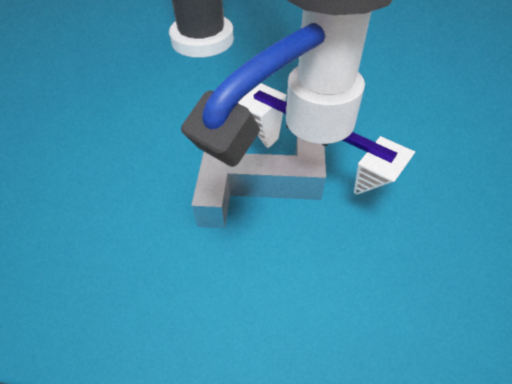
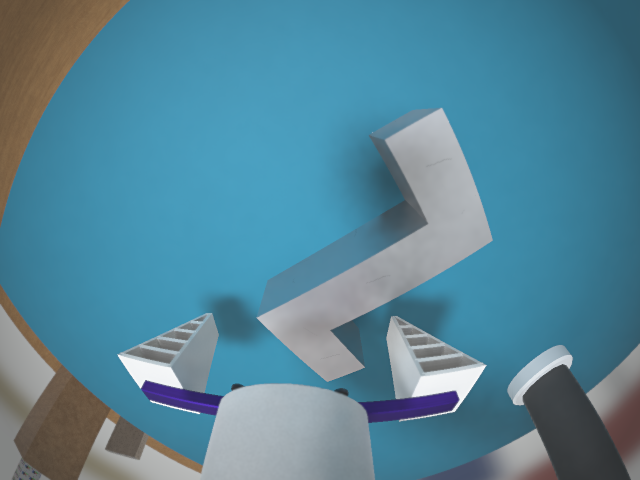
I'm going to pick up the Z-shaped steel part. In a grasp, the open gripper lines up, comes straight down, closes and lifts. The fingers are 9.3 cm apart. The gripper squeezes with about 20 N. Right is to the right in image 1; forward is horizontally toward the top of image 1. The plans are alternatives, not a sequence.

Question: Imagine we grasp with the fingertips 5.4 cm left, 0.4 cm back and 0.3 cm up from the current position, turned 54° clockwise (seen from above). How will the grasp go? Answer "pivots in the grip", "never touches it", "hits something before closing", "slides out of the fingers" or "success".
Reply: success

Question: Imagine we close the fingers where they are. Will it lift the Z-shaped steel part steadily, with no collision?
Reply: No

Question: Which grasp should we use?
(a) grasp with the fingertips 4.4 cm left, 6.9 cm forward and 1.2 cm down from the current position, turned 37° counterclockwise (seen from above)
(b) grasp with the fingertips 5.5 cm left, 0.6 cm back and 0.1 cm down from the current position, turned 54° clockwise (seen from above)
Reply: (b)

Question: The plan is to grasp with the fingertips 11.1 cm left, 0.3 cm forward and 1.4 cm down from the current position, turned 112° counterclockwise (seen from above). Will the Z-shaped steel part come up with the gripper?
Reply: No

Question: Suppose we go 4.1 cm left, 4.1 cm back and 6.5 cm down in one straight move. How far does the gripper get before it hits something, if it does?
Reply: About 2.2 cm

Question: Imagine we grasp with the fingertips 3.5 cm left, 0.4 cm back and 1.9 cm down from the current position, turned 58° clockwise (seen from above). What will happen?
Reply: It's held firmly, and lifts cleanly.

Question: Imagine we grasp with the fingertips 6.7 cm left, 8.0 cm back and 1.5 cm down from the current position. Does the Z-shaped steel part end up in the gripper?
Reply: No.

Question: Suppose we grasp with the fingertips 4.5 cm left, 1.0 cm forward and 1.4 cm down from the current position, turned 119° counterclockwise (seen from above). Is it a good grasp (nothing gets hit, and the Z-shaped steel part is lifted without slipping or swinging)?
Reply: Yes

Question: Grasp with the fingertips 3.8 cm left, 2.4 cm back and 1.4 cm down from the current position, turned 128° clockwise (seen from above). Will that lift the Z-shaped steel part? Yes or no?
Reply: No
